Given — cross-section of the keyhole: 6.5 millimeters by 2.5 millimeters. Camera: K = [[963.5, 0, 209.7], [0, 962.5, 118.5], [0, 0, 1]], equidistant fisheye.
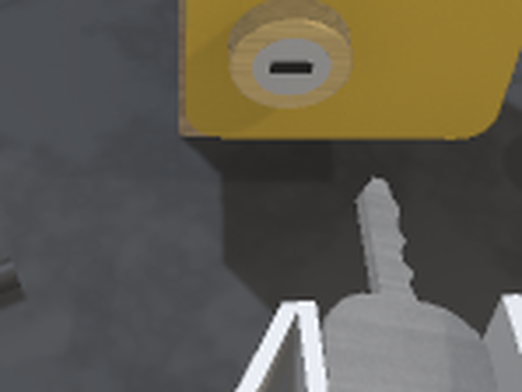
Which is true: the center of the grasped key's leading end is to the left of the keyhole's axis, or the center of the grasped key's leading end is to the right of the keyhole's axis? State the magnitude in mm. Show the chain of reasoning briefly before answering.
Tip at (376, 183), keyhole at (291, 67)
Gap along the axis ≈ 22.6 mm
Pushed straight in, it lands at (356, 69)
Its miss has a component of 64.6 px to the right
Scale that way ≈ 6.53 px/mm
Offset = 64.6 / 6.53 = 9.9 mm
=> 9.9 mm right
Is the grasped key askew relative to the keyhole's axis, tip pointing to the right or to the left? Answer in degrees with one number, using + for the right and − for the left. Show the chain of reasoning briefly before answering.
Tip at (376, 183)
30 mm back along its center line: (409, 371)
If it were straight, that would be at (404, 377)
The difference has a component of 5.0 px to the right
At about 8.35 px/mm, that's 5.0 / 8.35 = 0.6 mm
Its rear end leans asin(0.6 / 30) = 1° that way, so its tip points to the left
=> -1
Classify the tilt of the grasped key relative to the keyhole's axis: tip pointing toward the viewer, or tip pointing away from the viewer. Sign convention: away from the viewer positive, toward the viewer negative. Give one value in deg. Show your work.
Tip at (376, 183)
30 mm back along its center line: (409, 371)
If it were straight, that would be at (404, 377)
The difference has a component of 4.8 px toward the viewer
At about 3.73 px/mm, that's 4.8 / 3.73 = 1.3 mm
Its rear end leans asin(1.3 / 30) = 2° that way, so its tip points away from the viewer
=> 2
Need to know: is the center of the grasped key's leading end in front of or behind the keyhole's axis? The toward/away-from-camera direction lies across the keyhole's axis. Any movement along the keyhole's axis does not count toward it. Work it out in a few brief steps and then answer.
Tip at (376, 183), keyhole at (291, 67)
Gap along the axis ≈ 22.6 mm
Pushed straight in, it lands at (356, 69)
Its miss has a component of 10.4 px away from the viewer
Scale that way ≈ 4.65 px/mm
Offset = 10.4 / 4.65 = 2.2 mm
=> behind
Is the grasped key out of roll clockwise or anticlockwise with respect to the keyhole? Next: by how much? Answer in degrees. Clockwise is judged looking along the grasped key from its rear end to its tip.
Hard to tell from this view: probably between 28° clockwise and 1° anticlockwise. A closer look or another angle would help.
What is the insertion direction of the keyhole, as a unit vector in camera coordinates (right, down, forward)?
[-0.01, -0.73, 0.68]
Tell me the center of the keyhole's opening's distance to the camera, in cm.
14.7 cm
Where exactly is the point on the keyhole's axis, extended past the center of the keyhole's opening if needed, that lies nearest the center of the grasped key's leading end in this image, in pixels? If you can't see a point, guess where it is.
(303, 182)
